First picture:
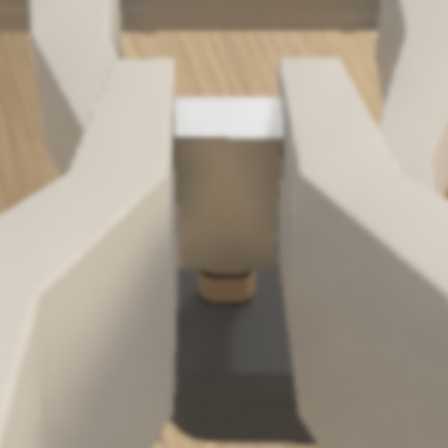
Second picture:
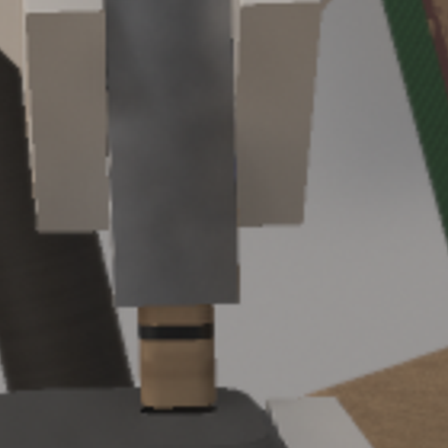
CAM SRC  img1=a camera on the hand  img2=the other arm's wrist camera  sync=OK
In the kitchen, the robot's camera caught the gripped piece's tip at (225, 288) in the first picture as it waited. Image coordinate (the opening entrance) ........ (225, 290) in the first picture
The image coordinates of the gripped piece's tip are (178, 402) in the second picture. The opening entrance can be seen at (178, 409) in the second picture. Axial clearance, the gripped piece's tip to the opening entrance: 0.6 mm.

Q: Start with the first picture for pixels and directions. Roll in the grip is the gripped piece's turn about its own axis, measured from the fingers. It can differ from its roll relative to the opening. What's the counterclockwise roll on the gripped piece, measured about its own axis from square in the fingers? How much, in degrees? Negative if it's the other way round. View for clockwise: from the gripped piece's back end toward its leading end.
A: 0
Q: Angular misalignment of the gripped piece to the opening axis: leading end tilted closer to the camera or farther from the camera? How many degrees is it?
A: 0 degrees
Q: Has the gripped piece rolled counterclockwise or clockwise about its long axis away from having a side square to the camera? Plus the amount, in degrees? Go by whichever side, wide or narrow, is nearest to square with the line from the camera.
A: Counterclockwise, 2 degrees
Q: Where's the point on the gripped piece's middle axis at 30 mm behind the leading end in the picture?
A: (227, 143)
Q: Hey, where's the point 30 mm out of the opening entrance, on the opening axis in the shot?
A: (226, 147)
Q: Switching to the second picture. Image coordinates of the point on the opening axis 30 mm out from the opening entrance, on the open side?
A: (168, 57)
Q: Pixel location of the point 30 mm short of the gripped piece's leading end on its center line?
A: (167, 50)
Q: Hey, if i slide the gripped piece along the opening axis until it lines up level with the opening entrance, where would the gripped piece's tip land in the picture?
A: (178, 409)
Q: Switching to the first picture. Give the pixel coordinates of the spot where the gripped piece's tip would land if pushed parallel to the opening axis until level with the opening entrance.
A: (225, 291)
